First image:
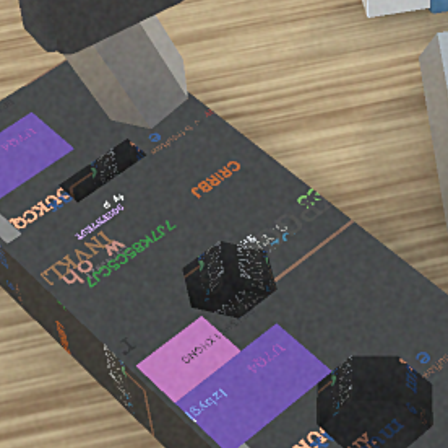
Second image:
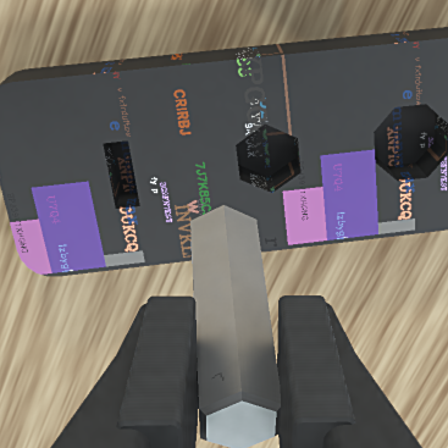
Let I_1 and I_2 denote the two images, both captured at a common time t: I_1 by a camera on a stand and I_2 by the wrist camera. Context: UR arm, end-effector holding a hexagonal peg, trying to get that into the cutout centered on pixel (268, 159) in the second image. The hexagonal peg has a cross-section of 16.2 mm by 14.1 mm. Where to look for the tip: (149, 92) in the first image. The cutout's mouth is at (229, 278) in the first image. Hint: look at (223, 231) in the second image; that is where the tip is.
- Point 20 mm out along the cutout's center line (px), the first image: (221, 209)
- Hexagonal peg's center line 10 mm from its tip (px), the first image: (128, 62)
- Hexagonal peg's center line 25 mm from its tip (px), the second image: (230, 311)
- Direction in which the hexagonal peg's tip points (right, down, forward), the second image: [-0.14, -0.68, 0.72]
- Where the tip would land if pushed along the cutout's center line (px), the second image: (220, 174)
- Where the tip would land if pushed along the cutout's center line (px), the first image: (173, 247)
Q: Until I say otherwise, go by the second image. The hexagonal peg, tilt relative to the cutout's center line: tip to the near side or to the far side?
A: Near side
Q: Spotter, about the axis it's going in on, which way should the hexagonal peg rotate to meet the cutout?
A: Counterclockwise
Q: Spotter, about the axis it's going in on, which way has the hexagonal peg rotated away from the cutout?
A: Clockwise
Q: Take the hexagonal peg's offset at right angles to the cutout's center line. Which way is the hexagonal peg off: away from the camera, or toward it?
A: away
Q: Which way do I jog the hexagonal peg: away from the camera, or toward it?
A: toward
